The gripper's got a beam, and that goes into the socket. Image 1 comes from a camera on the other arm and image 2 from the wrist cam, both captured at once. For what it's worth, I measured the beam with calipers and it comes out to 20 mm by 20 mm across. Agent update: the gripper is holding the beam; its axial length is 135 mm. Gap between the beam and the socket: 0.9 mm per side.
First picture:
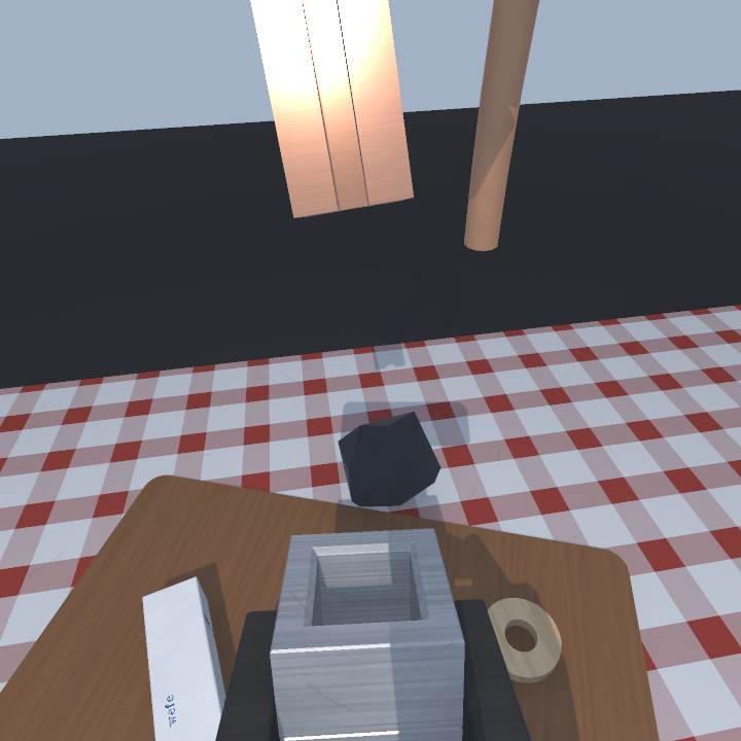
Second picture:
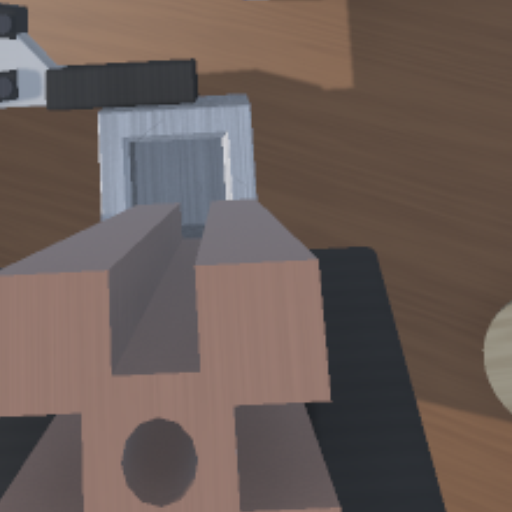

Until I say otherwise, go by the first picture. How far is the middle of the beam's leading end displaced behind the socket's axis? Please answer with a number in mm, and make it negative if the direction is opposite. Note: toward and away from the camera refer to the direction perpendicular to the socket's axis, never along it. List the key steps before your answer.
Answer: Tip at (353, 208), socket at (364, 579)
Gap along the axis ≈ 76.5 mm
Pushed straight in, it lands at (367, 562)
Its miss has a component of 17.1 px away from the viewer
Scale that way ≈ 3.01 px/mm
Offset = 17.1 / 3.01 = 5.7 mm
So: 5.7
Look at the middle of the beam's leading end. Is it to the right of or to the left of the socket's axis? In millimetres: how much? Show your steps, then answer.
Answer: Tip at (353, 208), socket at (364, 579)
Gap along the axis ≈ 76.5 mm
Pushed straight in, it lands at (367, 562)
Its miss has a component of 3.2 px to the right
Scale that way ≈ 4.52 px/mm
Offset = 3.2 / 4.52 = 0.7 mm
So: Right, 0.7 mm
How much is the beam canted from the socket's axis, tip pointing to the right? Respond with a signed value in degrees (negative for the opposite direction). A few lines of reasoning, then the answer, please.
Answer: Tip at (353, 208)
20 mm back along its center line: (333, 87)
If it were straight, that would be at (348, 86)
The difference has a component of 15.0 px to the left
At about 5.84 px/mm, that's 15.0 / 5.84 = 2.6 mm
Its tail end leans asin(2.6 / 20) = 7° that way, so its tip points to the right
So: 7
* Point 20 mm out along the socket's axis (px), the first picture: (361, 497)
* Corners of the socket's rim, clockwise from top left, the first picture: (317, 550), (409, 545), (421, 614), (310, 620)
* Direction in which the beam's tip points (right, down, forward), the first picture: [0.16, 0.94, 0.29]
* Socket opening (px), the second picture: (178, 190)
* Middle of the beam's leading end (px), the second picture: (199, 267)
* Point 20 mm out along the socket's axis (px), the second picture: (175, 205)
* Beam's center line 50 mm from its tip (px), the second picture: (192, 300)
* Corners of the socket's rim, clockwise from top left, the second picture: (128, 143), (222, 138), (228, 239), (133, 244)
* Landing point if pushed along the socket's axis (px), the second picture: (203, 192)
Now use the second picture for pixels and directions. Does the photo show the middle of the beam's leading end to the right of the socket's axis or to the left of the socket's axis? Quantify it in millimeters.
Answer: Right, 5.7 mm
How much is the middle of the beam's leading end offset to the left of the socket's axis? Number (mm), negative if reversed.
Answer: -5.7
